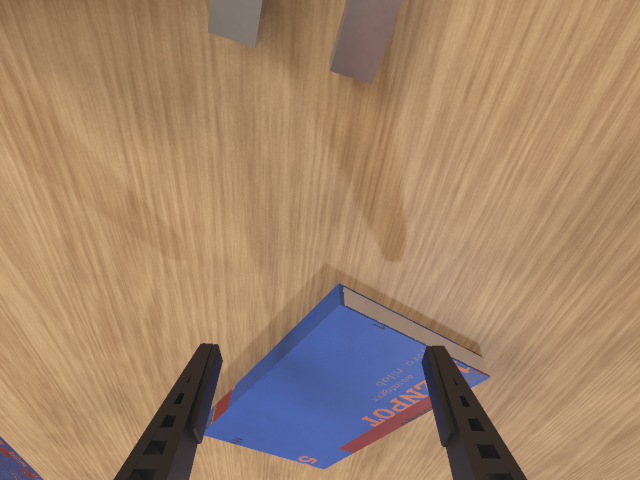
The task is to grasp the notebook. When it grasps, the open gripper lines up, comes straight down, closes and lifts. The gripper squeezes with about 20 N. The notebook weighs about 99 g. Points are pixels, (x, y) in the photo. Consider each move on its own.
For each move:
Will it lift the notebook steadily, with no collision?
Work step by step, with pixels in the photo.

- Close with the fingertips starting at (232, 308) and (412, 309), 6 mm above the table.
Way in: clear.
The fingers overlap it by 5 mm from their tips.
They meet a corner or a slope.
That's too steep for friction to hold.
Answer: No.

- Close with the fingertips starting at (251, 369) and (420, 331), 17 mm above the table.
Way in: clear.
Between the pads: nothing. They close 6 mm short of it.
Answer: No.
